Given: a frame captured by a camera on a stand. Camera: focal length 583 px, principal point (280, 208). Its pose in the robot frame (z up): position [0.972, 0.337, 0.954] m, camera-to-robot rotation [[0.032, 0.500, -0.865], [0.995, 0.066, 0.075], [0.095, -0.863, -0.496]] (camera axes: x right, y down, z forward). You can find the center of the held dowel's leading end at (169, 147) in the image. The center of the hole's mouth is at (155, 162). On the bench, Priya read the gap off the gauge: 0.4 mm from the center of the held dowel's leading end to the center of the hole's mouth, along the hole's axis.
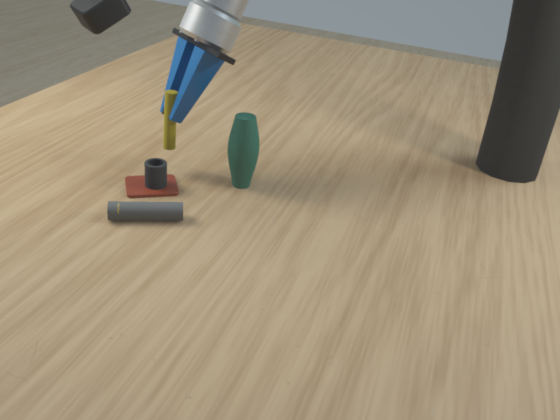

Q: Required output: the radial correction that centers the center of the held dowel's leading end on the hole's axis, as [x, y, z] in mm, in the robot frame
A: [38.6, -9.0, 0.0]
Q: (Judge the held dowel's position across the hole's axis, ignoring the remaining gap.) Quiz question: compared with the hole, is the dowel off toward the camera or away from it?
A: Away from it
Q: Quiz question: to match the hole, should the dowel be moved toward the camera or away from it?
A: Toward it
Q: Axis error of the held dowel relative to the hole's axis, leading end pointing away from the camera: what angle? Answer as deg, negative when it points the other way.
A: -1
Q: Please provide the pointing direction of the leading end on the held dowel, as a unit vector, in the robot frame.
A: [0.02, -0.03, -1.00]
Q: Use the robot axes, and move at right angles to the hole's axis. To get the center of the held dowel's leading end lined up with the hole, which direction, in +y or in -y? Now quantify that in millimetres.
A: 9 mm -y
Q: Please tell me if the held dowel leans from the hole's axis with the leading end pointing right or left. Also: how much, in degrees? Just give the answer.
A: 2 degrees left
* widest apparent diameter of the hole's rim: 16 px
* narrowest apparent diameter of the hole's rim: 7 px
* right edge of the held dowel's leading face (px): (175, 148)
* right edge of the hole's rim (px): (163, 162)
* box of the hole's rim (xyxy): [147, 159, 163, 165]
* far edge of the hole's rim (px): (155, 159)
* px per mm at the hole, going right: 1.0
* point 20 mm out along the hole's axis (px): (155, 145)
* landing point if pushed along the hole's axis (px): (169, 148)
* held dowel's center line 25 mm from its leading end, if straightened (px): (169, 126)
